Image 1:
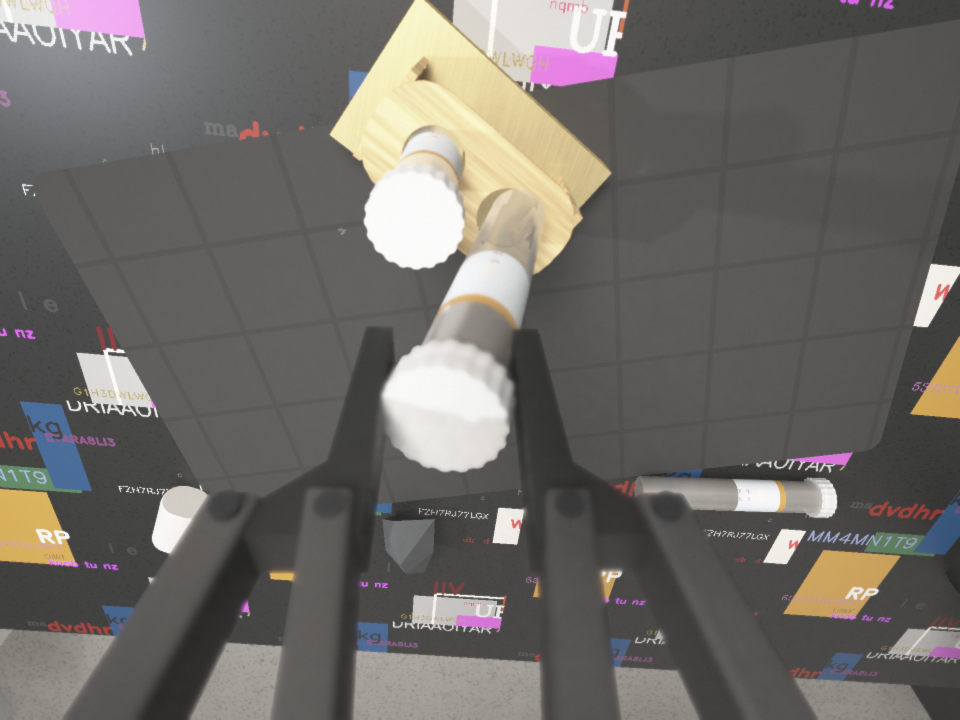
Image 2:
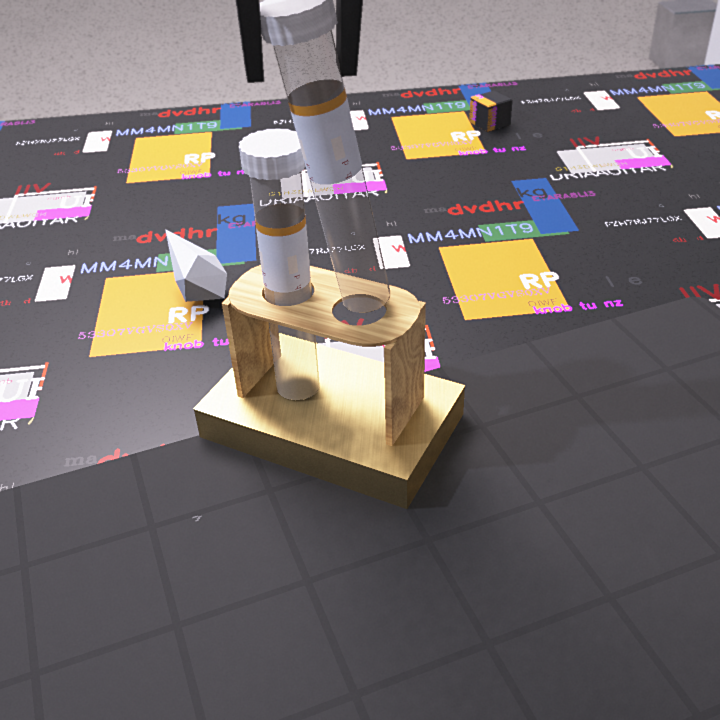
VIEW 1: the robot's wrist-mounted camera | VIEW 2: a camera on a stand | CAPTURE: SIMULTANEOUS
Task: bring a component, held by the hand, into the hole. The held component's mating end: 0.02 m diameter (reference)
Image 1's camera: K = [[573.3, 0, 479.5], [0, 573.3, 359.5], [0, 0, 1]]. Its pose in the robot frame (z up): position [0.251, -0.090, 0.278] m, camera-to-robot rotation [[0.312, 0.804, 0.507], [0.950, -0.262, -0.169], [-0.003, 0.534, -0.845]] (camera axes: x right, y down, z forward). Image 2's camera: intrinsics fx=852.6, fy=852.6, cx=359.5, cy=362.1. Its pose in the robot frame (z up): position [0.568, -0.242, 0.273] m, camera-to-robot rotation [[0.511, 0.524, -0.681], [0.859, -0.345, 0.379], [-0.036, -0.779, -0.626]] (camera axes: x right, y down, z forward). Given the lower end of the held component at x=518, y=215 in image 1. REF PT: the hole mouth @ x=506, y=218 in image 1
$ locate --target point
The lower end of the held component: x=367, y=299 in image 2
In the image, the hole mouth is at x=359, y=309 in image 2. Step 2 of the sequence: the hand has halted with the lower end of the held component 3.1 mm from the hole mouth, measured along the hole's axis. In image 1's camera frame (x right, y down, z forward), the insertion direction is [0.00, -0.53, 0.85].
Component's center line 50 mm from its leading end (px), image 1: x=498, y=271
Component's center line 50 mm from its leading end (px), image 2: x=340, y=193
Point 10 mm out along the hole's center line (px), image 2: x=358, y=289
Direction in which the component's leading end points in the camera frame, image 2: [0.20, 0.74, 0.64]
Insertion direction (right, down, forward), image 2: [0.04, 0.78, 0.63]
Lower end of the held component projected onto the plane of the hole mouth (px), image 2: x=367, y=305
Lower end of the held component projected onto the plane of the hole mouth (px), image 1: x=517, y=213
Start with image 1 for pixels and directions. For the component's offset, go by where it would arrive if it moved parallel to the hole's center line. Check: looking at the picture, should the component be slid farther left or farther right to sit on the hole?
Farther left
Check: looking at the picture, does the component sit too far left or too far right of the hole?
Too far right
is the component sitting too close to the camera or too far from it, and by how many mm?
too close to the camera, 1.3 mm
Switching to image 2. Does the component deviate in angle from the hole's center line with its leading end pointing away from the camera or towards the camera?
Away
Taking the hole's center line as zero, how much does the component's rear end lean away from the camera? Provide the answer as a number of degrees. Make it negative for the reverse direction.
-2
